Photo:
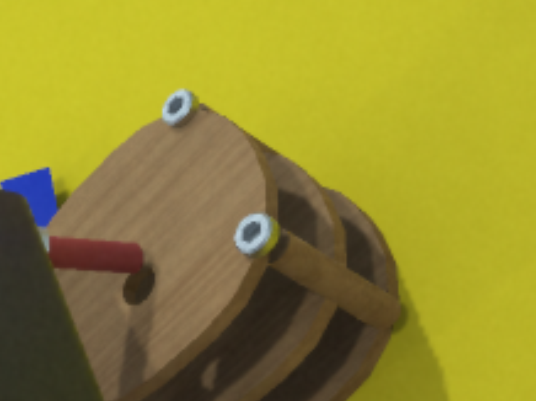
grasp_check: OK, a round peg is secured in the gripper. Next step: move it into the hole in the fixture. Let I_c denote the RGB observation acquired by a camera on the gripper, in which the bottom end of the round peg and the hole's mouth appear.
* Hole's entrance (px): (138, 285)
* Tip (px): (138, 258)
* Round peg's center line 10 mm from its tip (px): (75, 254)
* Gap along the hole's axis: 2 mm
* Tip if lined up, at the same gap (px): (130, 280)
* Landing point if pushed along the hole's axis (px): (147, 263)
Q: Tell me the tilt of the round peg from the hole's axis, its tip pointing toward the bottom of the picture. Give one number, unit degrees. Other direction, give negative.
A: -21
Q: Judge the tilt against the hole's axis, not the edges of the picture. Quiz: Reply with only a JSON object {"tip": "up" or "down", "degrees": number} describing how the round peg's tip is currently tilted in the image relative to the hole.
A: {"tip": "up", "degrees": 21}
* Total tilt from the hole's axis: 22°
